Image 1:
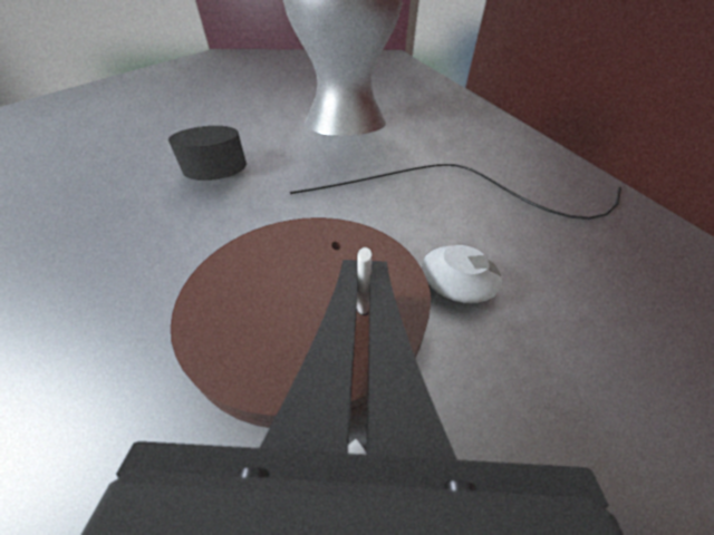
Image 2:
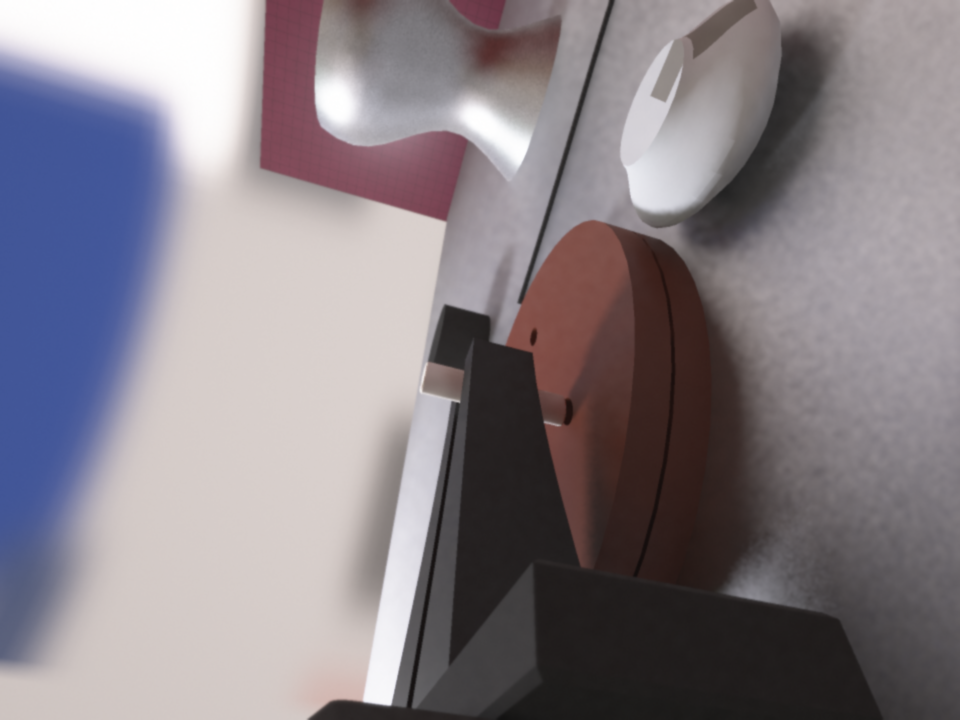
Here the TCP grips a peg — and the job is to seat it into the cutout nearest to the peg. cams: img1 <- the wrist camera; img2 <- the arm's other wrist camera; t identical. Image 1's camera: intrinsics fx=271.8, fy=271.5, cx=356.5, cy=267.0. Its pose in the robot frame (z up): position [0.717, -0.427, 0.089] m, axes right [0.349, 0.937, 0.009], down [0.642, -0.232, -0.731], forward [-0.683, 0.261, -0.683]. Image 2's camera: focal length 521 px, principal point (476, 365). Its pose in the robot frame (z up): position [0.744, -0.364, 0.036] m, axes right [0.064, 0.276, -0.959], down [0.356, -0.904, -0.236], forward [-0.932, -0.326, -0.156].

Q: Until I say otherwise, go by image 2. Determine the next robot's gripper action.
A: Turn the peg 21° counterclockwise, as seen from its tail end. Then push it straight in.
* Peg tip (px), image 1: (363, 307)
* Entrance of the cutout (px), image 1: (363, 308)
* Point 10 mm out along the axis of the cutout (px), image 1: (363, 292)
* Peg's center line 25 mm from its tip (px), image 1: (364, 260)
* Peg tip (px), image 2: (561, 410)
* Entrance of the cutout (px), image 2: (567, 411)
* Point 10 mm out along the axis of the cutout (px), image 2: (518, 399)
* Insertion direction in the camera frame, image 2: [0.96, 0.24, 0.16]
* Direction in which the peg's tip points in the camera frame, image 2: [0.96, 0.24, 0.15]
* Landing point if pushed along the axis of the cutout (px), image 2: (567, 411)
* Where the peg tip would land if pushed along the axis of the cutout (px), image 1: (363, 308)
